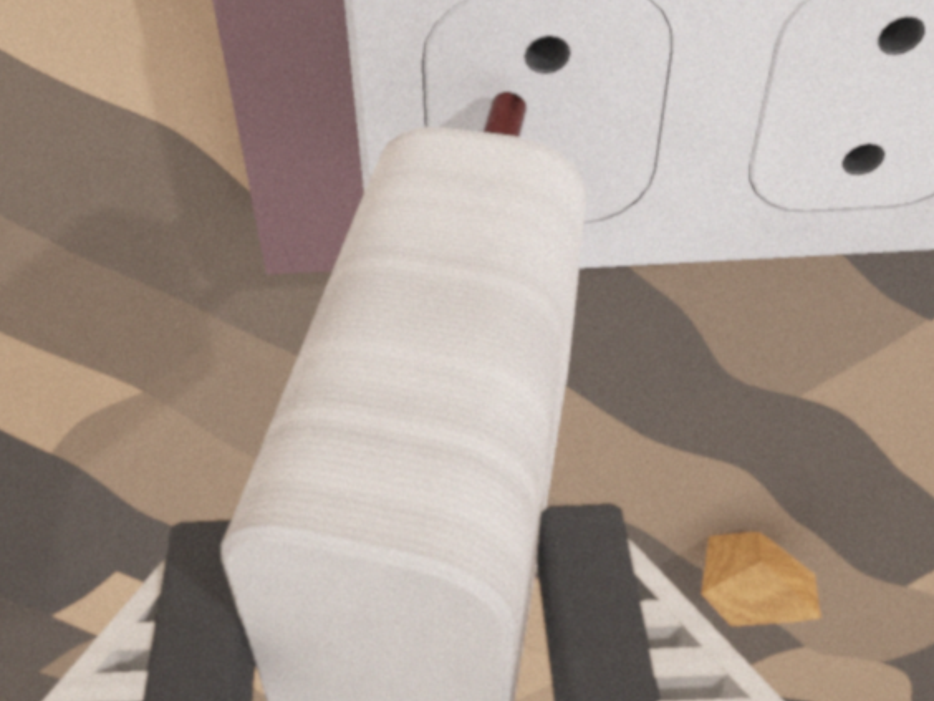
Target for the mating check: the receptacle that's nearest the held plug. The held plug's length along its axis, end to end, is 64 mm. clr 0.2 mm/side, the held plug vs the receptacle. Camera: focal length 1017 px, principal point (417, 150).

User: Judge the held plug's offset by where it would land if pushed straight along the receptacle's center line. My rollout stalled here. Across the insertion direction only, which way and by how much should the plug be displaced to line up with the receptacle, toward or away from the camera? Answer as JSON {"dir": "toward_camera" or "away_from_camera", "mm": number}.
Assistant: {"dir": "toward_camera", "mm": 4.3}
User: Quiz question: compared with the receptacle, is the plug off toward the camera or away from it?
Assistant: Away from it
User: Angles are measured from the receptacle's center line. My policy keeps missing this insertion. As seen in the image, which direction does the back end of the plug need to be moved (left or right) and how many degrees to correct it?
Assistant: Right, 15 degrees
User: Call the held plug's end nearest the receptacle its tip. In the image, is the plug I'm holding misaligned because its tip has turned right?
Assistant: Yes
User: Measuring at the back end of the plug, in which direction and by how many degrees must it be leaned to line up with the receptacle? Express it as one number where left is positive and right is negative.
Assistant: -15°
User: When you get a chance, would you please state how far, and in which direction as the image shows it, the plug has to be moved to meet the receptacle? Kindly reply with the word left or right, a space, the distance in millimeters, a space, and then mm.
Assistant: right 5.5 mm
